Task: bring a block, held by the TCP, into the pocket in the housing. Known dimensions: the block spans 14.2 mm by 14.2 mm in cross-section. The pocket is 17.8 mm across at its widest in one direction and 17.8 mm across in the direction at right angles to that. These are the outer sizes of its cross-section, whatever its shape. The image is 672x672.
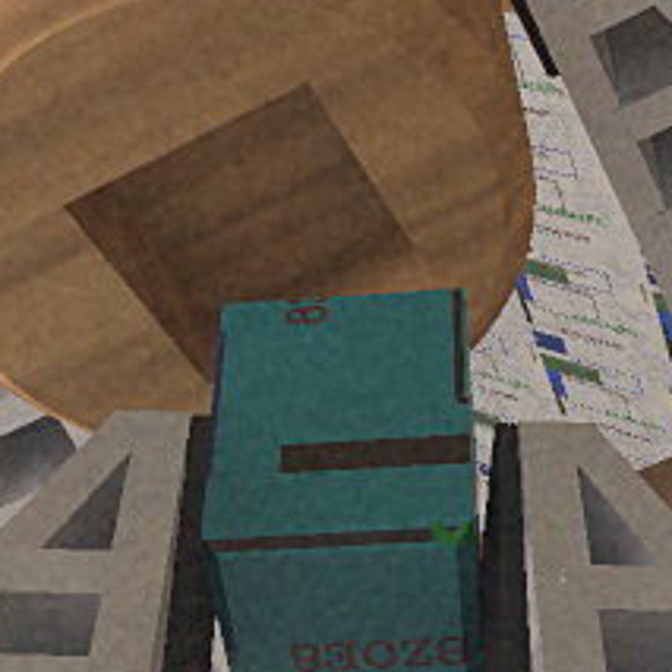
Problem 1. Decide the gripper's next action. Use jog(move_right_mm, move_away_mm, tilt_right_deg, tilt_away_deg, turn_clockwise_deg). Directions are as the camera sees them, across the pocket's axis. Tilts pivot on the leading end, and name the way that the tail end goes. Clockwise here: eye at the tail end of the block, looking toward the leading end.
jog(-5.8, -1.4, 4, 1, -22)
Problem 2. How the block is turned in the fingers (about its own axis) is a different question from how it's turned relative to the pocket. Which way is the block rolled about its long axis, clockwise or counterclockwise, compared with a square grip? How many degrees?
counterclockwise, 6.8°
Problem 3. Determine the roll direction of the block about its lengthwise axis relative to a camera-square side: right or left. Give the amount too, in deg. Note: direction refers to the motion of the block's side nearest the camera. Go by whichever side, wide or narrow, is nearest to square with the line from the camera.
left, 6.8°
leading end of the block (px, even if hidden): [355, 377]
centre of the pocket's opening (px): [254, 244]
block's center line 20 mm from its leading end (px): [347, 622]
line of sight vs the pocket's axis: 37.8°
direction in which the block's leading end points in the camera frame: [0.04, -0.74, 0.67]
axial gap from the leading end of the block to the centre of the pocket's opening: 11.9 mm
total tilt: 4.5°
